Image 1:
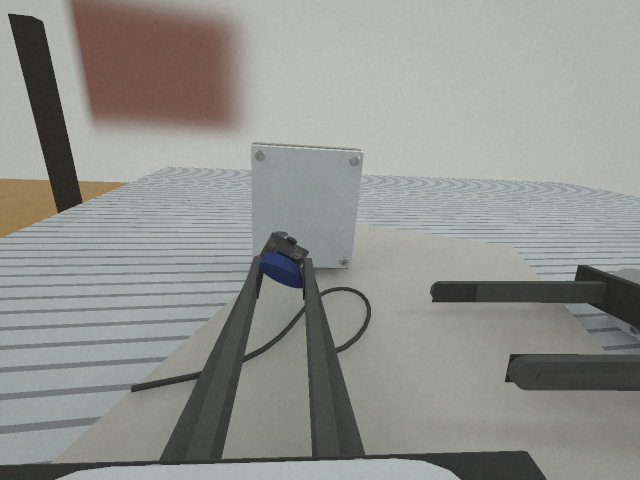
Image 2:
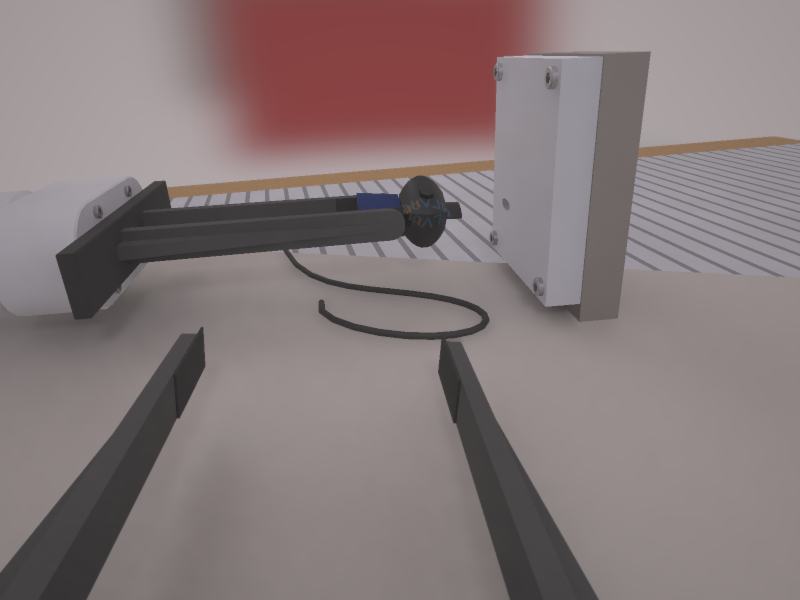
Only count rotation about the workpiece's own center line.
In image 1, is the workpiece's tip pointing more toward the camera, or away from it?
away
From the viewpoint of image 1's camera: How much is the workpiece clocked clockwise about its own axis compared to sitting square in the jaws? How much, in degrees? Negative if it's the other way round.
27.5
